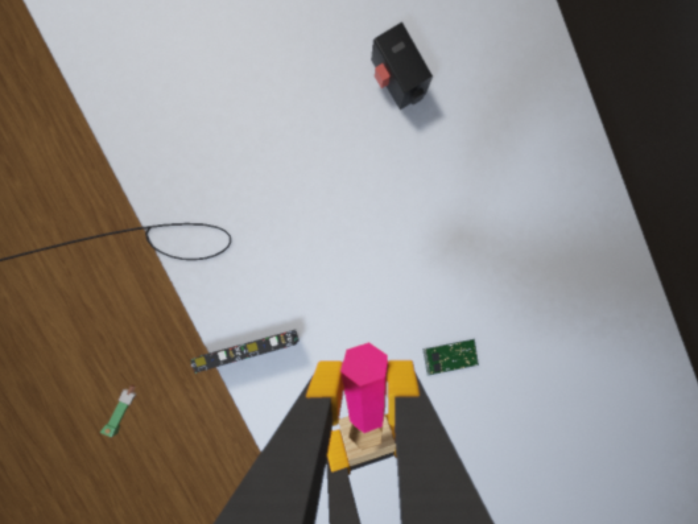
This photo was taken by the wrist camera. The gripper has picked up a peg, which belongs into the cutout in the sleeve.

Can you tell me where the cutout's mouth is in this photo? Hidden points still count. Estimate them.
(366, 431)

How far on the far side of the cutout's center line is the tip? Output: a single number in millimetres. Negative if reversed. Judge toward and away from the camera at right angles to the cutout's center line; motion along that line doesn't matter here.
-3

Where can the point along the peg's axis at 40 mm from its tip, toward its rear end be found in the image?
(365, 374)

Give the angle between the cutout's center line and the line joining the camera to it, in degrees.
19°

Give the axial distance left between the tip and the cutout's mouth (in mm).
30 mm

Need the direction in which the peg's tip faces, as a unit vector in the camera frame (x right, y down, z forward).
[0.00, 0.62, 0.79]

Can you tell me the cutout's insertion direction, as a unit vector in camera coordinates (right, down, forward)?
[-0.02, 0.62, 0.78]

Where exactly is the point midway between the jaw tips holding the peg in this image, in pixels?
(365, 373)

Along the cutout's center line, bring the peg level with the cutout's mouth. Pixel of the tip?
(367, 436)

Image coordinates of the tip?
(367, 414)

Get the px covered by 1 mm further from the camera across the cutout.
1.9
